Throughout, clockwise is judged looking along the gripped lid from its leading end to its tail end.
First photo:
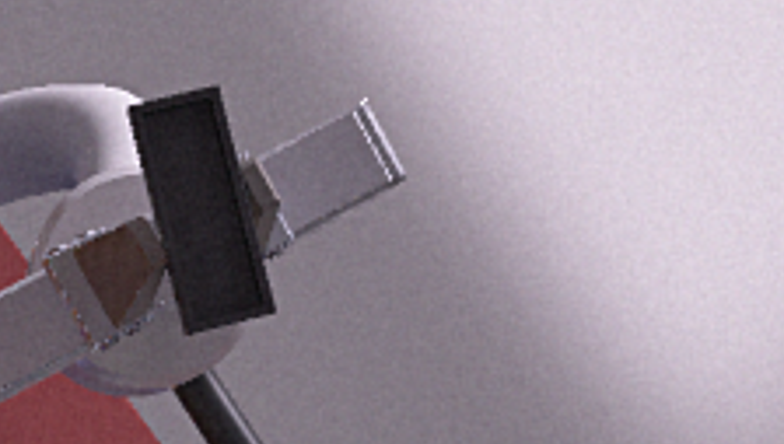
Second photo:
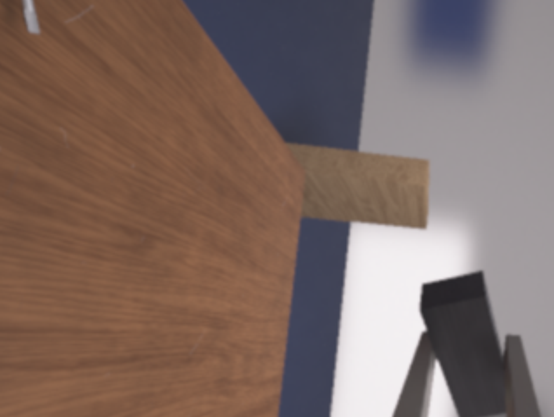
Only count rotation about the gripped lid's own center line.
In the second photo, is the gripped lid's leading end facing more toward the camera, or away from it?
away
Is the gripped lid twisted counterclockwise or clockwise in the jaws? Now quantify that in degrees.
clockwise, 14°
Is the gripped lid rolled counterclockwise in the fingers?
no
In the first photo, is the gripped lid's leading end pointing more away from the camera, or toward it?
toward
